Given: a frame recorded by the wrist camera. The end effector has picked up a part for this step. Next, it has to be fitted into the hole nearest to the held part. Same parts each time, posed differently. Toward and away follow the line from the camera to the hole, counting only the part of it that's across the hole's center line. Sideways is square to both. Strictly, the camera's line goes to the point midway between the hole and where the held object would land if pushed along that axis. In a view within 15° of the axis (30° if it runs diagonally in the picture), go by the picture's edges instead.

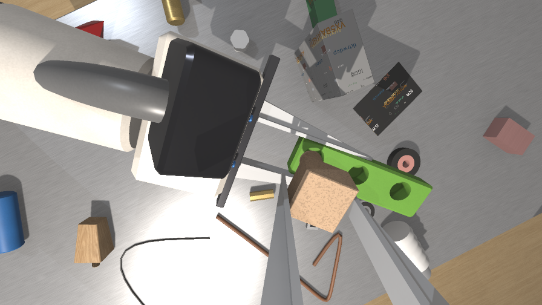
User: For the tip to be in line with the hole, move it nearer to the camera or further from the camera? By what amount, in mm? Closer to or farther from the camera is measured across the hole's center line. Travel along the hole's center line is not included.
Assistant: Further, 3.6 mm
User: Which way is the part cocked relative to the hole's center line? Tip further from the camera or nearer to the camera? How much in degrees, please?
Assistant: Further, 2°
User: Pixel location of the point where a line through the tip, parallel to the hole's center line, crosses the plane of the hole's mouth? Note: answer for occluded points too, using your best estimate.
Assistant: (308, 155)

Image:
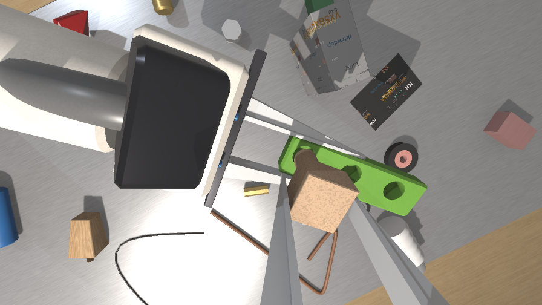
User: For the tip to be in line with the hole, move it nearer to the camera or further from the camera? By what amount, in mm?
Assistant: Further, 0.4 mm
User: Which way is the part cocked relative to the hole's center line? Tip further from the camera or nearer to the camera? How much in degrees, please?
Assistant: 0°
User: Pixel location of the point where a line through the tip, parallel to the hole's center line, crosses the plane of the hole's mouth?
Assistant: (304, 156)

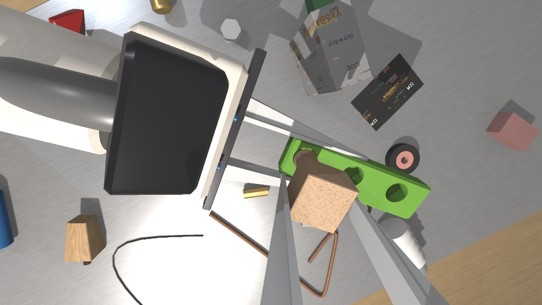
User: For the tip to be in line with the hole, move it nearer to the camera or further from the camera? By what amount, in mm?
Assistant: 0.0 mm
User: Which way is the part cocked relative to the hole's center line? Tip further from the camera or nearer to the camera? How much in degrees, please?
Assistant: 0°
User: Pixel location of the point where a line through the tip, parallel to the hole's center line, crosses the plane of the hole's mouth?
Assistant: (304, 158)

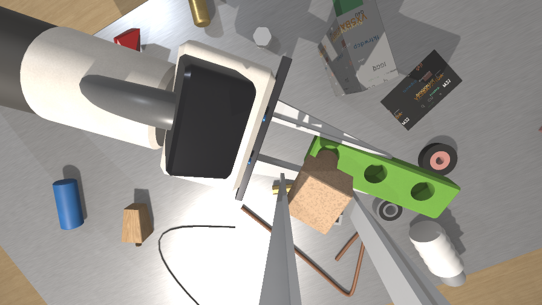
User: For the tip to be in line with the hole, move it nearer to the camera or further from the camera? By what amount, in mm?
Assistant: Further, 3.0 mm
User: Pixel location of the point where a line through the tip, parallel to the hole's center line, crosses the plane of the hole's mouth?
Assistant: (324, 152)

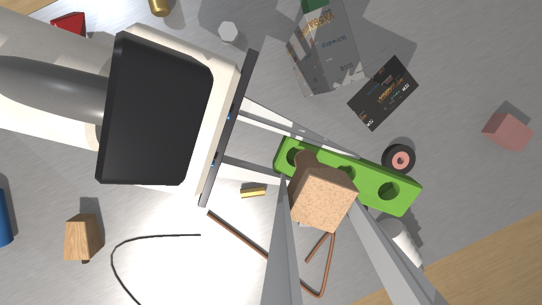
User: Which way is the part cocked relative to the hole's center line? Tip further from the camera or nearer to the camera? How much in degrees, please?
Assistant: Nearer, 1°
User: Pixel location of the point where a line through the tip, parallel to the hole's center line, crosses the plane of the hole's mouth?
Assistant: (304, 156)
